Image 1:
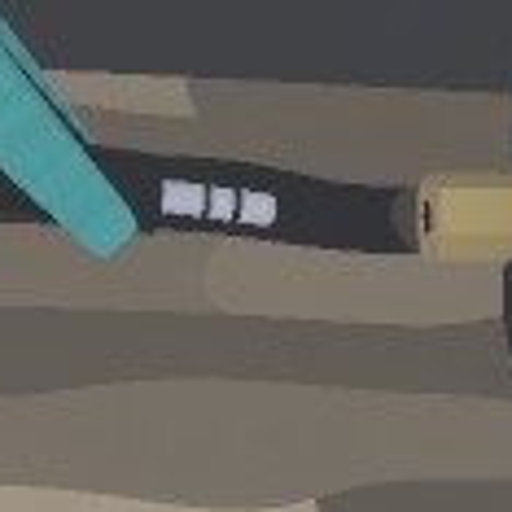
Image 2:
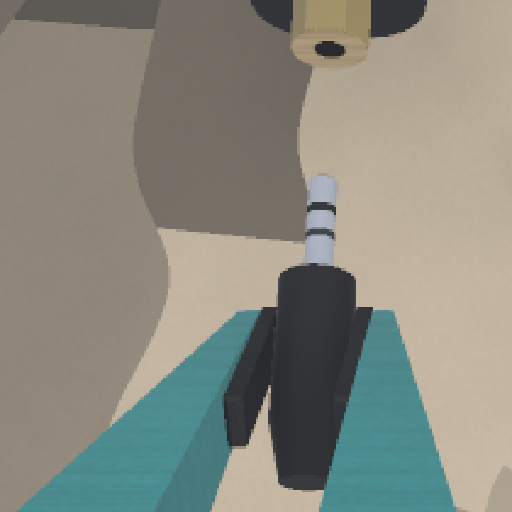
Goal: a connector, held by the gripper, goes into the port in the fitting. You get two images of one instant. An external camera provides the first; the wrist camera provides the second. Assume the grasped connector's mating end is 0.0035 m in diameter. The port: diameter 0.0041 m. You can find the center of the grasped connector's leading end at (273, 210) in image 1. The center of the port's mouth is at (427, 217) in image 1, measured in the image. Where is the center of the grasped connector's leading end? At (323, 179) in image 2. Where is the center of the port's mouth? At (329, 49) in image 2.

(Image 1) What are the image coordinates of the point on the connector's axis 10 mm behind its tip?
(189, 199)

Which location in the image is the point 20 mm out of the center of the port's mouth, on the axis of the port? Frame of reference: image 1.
(260, 216)

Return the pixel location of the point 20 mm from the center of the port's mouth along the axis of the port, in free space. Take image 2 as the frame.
(323, 193)

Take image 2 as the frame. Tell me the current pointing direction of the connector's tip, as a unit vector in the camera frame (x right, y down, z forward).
[-0.01, -0.91, 0.42]

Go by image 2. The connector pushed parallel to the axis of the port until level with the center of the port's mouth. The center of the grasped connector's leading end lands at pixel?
(329, 46)

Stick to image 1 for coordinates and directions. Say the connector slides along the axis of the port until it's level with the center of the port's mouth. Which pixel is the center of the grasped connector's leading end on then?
(427, 211)

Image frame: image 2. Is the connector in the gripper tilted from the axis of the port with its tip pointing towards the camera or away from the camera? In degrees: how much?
7.6° away

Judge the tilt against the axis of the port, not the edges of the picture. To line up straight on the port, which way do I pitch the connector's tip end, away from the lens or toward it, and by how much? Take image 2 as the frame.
Toward the lens, 7.6°

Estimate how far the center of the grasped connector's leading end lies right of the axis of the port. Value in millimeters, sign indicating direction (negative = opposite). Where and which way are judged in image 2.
0
